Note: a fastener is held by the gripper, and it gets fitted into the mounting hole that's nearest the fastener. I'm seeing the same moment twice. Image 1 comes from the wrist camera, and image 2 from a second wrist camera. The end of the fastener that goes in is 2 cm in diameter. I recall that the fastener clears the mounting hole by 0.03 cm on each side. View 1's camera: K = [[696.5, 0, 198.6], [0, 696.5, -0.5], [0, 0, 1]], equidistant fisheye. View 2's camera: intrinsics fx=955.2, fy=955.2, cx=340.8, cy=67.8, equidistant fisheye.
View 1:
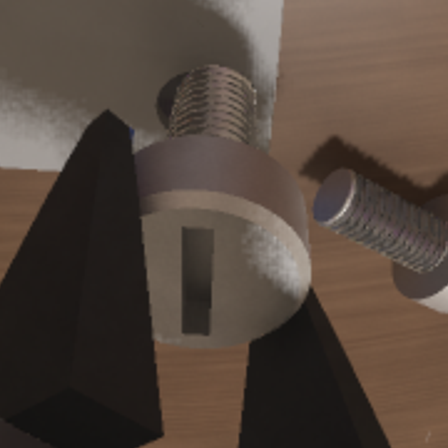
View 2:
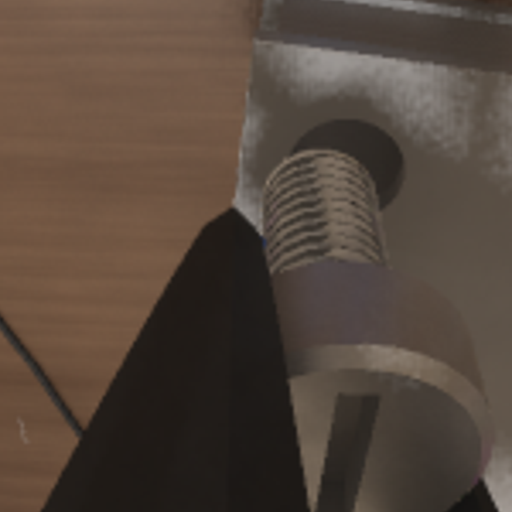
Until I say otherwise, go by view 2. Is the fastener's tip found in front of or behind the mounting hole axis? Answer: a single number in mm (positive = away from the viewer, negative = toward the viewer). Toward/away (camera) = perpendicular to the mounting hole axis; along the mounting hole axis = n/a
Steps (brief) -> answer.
View 2: leading end at [318, 194], mounting hole at [346, 171]
View 1: leading end at [215, 99], mounting hole at [197, 107]
Let g be the gap along the axis, d the offset away from view 2's camera, and s the offset to the right in view 2
s ≈ -4.7 mm
In view 2 it looks 3.9 mm out along the axis: 0.5 g + 0.87 d + 0.02 s = 3.9
In view 1 it looks -1.8 mm out along the axis: 0.54 g - 0.84 d + 0.09 s = -1.8
Solving: g = 2.4 mm, d = 3.2 mm
Final answer: 3.2

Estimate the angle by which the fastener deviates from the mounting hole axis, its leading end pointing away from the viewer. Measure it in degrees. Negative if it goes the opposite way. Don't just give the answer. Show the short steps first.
If it were straight, the fastener would be seen about 31° from end-on
It's seen about 33° from end-on
Its rear end leans 33 - 31 = 2° away from the viewer, so its leading end points toward the viewer
Final answer: -2

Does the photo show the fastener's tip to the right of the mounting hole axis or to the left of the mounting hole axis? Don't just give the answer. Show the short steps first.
Leading end at [318, 194], mounting hole at [346, 171]
Gap along the axis ≈ 2.5 mm
Pushed straight in, it lands at [319, 187]
Its miss has a component of 26.9 px to the left
Scale that way ≈ 5.71 px/mm
Offset = 26.9 / 5.71 = 4.7 mm
Final answer: left

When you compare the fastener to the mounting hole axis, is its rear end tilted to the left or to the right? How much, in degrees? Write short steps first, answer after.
Leading end at [318, 194]
50 mm back along its center line: [337, 400]
If it were straight, that would be at [311, 391]
The difference has a component of 26.3 px to the right
At about 7.68 px/mm, that's 26.3 / 7.68 = 3.4 mm
Its rear end leans asin(3.4 / 50) = 4° that way, so its leading end points to the left
Final answer: 4° right
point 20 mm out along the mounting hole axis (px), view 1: [197, 155]
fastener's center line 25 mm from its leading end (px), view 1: [209, 159]
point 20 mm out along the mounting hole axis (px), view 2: [346, 235]
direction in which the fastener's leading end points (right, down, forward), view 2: [-0.07, -0.43, 0.90]
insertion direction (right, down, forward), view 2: [0.00, -0.40, 0.92]
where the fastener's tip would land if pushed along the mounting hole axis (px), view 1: [215, 94]
